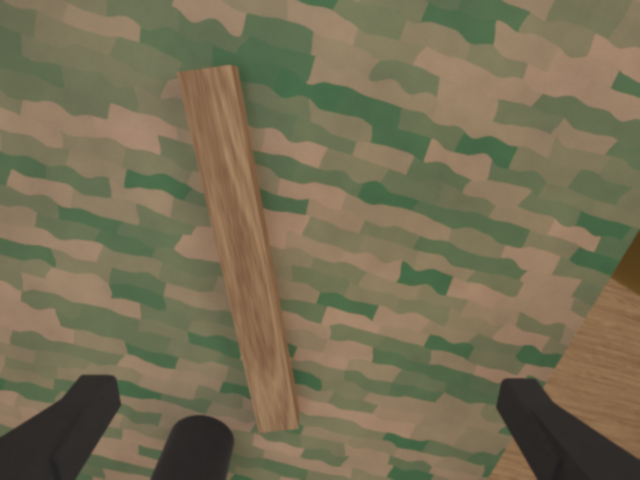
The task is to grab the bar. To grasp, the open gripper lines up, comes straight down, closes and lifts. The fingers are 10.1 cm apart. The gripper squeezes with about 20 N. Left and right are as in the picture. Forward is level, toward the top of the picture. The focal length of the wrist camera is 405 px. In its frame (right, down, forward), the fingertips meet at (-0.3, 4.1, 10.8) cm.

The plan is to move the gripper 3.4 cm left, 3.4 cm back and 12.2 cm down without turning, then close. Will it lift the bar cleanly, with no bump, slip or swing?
Yes

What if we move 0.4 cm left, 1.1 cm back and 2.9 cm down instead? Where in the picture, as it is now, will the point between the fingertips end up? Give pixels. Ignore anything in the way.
(300, 360)
